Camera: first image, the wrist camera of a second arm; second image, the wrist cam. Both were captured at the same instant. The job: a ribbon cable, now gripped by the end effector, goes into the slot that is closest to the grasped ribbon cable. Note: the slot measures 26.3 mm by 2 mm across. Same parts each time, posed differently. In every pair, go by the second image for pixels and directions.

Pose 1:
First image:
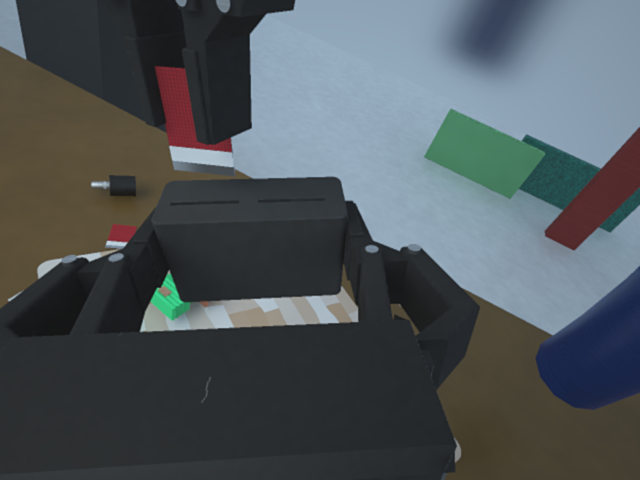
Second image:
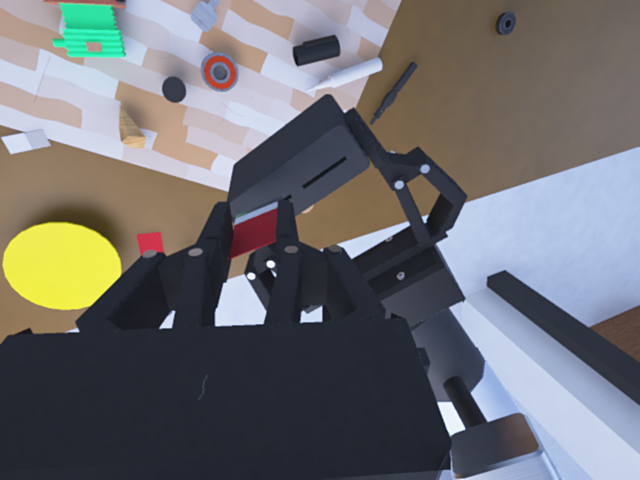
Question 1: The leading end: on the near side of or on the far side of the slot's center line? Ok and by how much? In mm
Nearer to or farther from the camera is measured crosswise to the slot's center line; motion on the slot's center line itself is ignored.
near side, 6.7 mm
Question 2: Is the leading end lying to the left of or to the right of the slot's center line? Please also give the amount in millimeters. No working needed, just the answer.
left, 6.2 mm
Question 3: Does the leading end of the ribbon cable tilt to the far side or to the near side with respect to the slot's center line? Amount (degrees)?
far side, 4.7°
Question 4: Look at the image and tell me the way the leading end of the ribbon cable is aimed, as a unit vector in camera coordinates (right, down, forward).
[-0.07, -0.54, 0.84]
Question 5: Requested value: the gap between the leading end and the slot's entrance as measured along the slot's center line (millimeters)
7.9 mm

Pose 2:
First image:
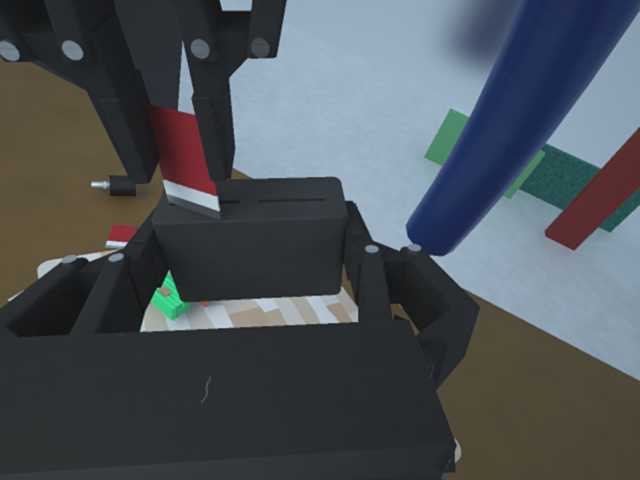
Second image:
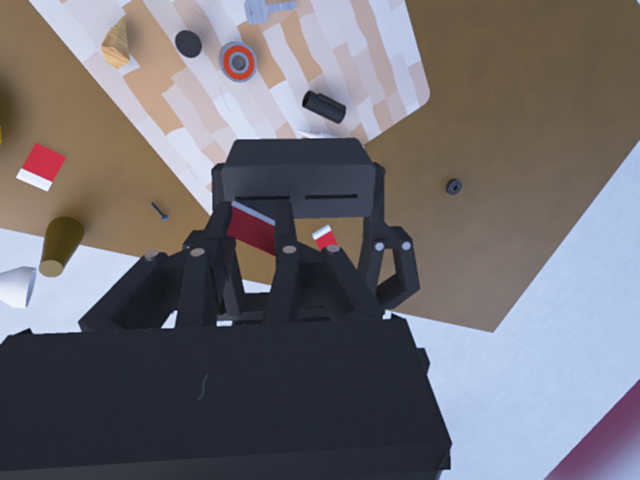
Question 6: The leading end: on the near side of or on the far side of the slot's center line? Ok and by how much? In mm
far side, 6.2 mm
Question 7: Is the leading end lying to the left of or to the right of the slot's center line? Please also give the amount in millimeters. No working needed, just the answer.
left, 2.1 mm
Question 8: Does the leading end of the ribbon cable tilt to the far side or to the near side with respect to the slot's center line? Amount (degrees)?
far side, 3.3°
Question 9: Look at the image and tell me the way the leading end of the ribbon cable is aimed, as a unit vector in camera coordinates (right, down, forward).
[-0.10, -0.46, 0.88]
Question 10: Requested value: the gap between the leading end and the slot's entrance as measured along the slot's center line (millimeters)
0.6 mm

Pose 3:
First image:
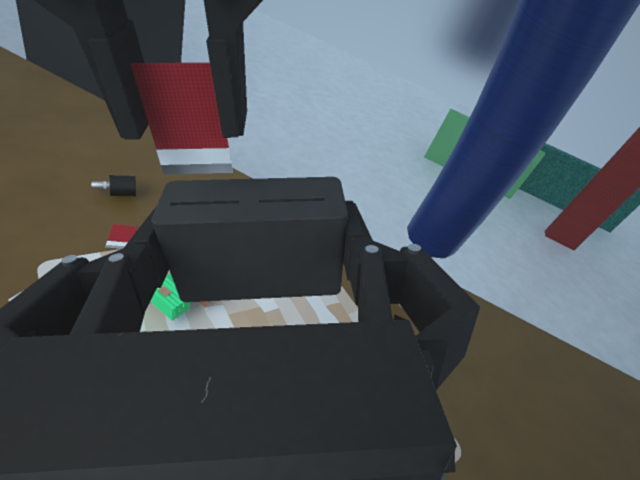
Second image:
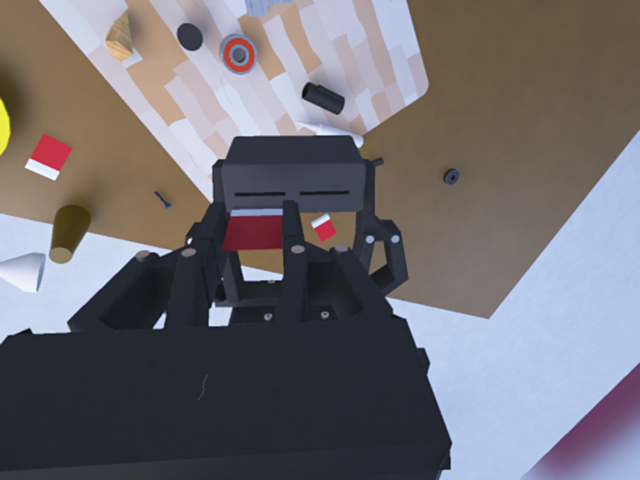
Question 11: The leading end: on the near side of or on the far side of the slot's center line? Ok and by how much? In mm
0.0 mm
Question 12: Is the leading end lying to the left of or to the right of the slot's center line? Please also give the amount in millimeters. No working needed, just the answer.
0.0 mm
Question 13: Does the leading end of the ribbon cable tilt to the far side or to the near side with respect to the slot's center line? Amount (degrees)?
0.0°
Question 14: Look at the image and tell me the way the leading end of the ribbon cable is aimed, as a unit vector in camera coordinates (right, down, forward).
[-0.07, -0.54, 0.84]
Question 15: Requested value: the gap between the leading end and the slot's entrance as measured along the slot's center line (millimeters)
13.4 mm
